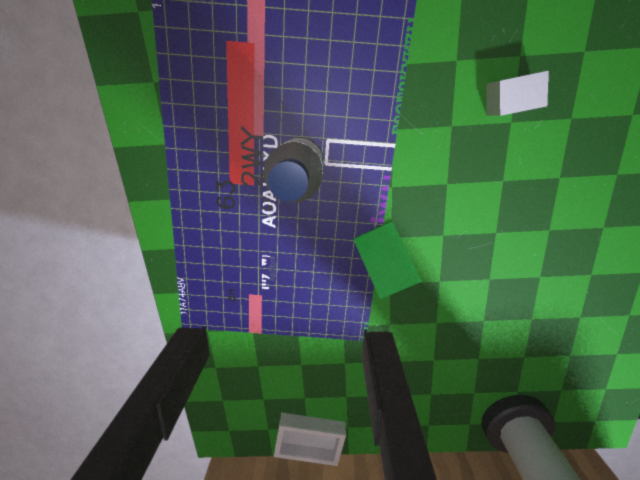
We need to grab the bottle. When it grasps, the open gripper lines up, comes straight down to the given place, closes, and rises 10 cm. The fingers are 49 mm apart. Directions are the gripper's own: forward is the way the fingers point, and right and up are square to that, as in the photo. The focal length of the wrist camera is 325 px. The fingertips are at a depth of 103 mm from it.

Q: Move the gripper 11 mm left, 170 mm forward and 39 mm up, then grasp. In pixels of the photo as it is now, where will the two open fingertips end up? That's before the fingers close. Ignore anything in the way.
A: (263, 155) and (328, 156)

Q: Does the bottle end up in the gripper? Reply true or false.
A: false
